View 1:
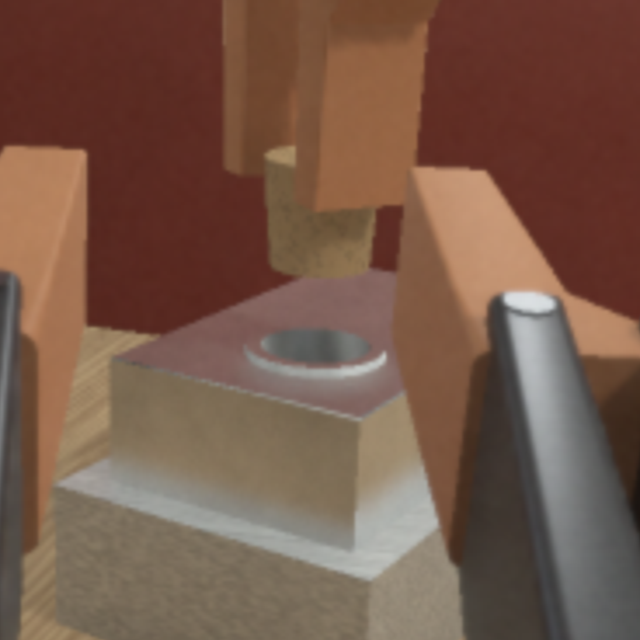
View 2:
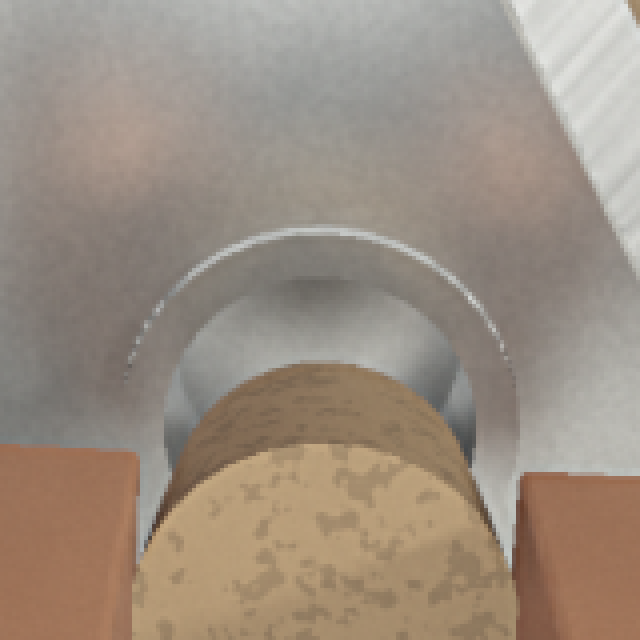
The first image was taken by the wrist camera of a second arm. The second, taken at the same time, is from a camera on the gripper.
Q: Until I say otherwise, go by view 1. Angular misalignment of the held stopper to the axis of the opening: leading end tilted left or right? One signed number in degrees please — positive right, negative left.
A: 0.1
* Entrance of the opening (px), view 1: (315, 345)
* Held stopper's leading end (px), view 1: (319, 265)
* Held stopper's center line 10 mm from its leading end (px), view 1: (321, 219)
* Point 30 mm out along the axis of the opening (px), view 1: (321, 209)
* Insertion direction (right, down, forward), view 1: [-0.04, 0.95, 0.30]
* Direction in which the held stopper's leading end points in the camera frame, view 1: [-0.03, 0.95, 0.30]
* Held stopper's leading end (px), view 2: (322, 507)
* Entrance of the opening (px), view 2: (320, 431)
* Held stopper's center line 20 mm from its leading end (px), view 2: (324, 611)
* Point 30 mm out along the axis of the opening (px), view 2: (324, 569)
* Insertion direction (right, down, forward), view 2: [-0.05, -0.41, 0.91]
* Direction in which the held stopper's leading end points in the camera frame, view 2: [-0.05, -0.41, 0.91]
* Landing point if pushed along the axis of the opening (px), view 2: (320, 429)
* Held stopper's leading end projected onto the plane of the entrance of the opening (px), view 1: (316, 345)
